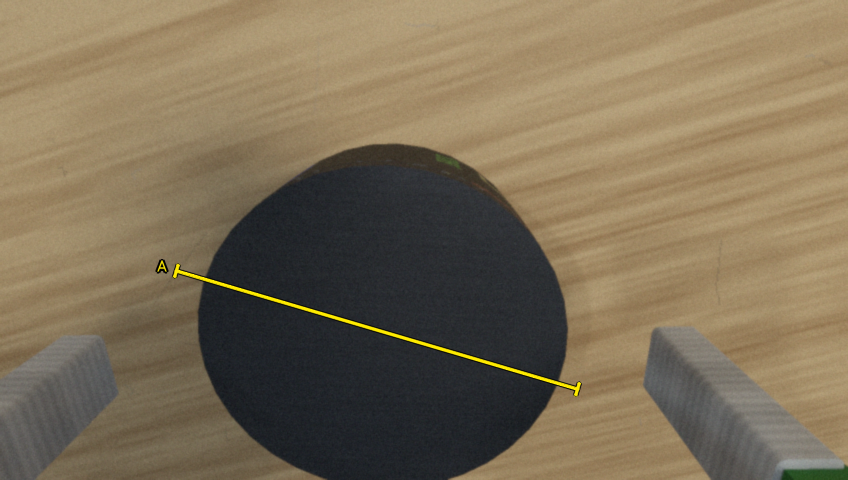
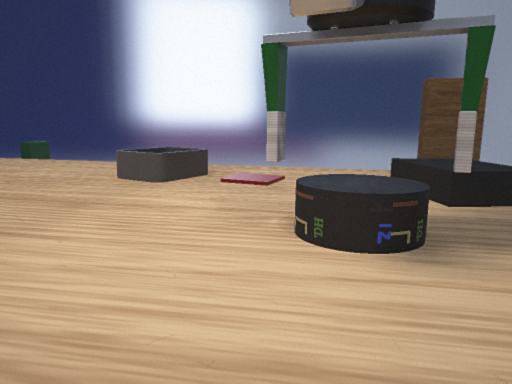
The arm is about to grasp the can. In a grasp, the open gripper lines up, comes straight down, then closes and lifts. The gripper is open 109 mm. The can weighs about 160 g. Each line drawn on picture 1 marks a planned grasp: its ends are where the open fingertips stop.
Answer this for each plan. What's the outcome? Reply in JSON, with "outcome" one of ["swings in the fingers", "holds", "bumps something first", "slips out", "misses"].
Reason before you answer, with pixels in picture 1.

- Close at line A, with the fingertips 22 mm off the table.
Open fingertips: [176, 270] and [577, 389]
Way in: clear.
The fingers overlap it by 13 mm from their tips.
Width at the pads: 84 mm
Once gripped, the pads press on it head-on.
Weight: about 160 g
Center of mass: [388, 312], 3 mm horizontally from the middle of where it's gripped
The pads can hold that.
Answer: {"outcome": "holds"}
